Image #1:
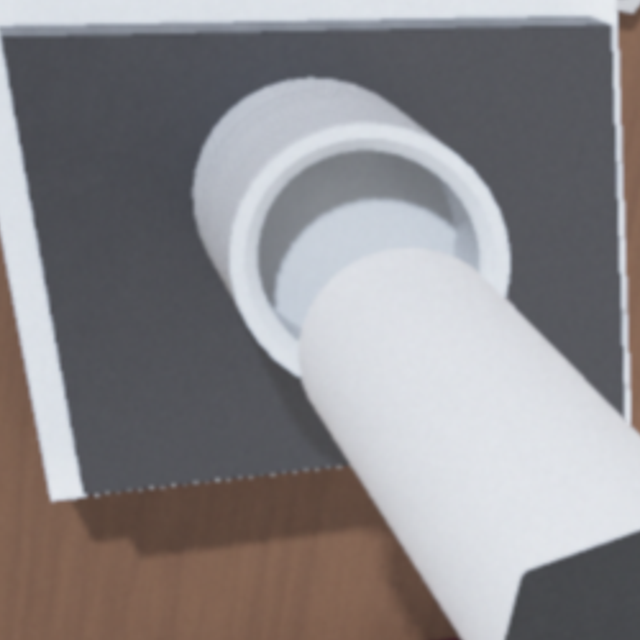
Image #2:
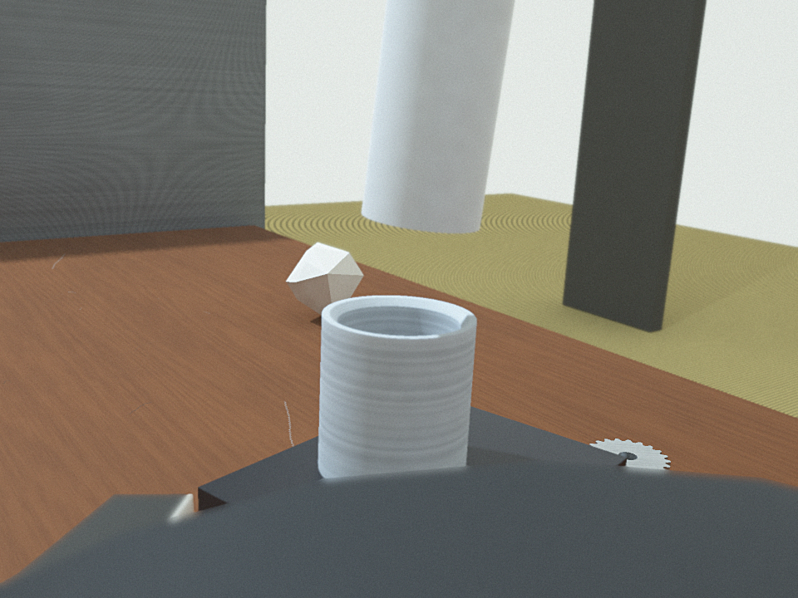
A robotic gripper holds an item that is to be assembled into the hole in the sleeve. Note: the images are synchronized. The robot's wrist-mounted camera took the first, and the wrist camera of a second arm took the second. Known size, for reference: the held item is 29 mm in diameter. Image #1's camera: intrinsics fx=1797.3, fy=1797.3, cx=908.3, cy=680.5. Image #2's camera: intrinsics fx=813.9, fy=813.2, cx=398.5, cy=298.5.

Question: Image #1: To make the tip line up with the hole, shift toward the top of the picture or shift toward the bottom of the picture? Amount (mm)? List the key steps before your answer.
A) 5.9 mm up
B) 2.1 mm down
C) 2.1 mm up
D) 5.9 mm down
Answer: Tip at [408, 352], hole at [374, 264]
Gap along the axis ≈ 25.6 mm
Pushed straight in, it lands at [370, 305]
Its miss has a component of 39.8 px toward the bottom of the picture
Scale that way ≈ 6.79 px/mm
Offset = 39.8 / 6.79 = 5.9 mm
So: A
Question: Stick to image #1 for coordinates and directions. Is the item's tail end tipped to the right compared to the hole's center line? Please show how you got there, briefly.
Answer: Tip at [408, 352]
50 mm back along its center line: [523, 497]
If it were straight, that would be at [504, 473]
The difference has a component of 17.4 px to the right
At about 8.7 px/mm, that's 17.4 / 8.7 = 2.0 mm
Its tail end leans asin(2.0 / 50) = 2° that way, so its tip points to the left
So: Yes
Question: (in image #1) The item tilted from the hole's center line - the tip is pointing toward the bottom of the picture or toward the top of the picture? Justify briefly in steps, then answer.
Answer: Tip at [408, 352]
50 mm back along its center line: [523, 497]
If it were straight, that would be at [504, 473]
The difference has a component of 27.9 px toward the bottom of the picture
At about 8.21 px/mm, that's 27.9 / 8.21 = 3.4 mm
Its tail end leans asin(3.4 / 50) = 4° that way, so its tip points toward the top of the picture
So: Up
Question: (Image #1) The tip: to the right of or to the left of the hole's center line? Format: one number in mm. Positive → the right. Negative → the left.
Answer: -1.3
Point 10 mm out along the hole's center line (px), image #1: [388, 281]
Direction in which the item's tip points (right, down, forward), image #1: [-0.47, -0.47, 0.75]
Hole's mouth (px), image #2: [399, 315]
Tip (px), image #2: [420, 220]
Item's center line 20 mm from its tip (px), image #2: [431, 137]
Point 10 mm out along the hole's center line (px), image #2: [401, 277]
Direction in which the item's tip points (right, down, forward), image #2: [-0.13, 0.96, 0.26]
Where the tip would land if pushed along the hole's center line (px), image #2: [415, 320]
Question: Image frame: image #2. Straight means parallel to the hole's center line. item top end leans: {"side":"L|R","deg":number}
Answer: {"side":"R","deg":5}
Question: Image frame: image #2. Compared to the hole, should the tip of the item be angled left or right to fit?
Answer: Right.
